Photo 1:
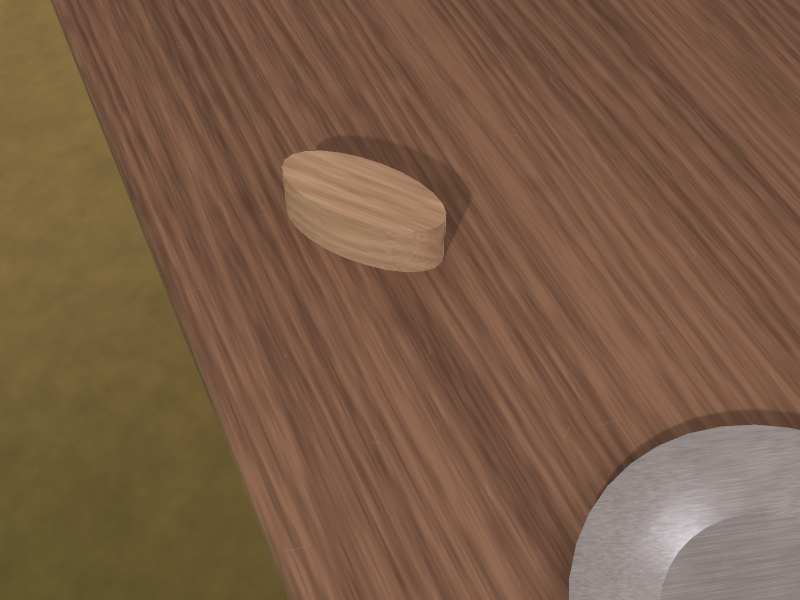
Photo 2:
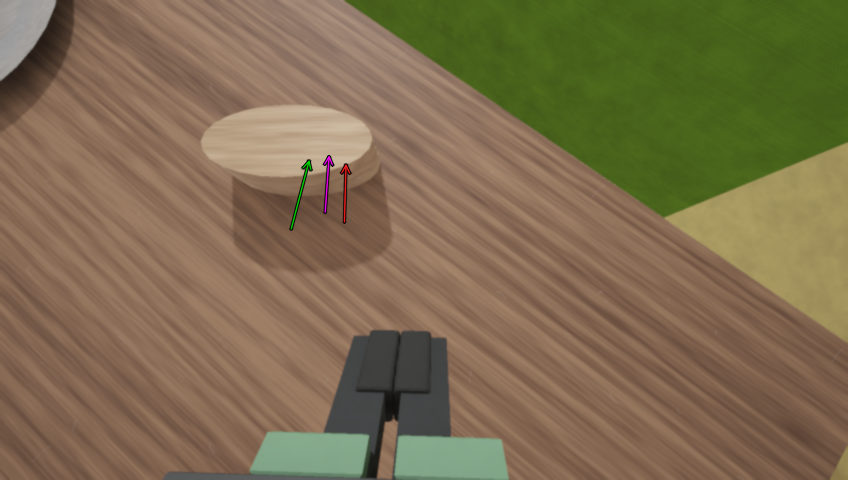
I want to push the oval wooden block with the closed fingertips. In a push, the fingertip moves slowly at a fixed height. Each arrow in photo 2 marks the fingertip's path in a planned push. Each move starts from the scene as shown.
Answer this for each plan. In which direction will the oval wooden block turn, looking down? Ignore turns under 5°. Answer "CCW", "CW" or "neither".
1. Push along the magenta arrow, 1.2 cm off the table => CCW
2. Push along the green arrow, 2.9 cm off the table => CCW
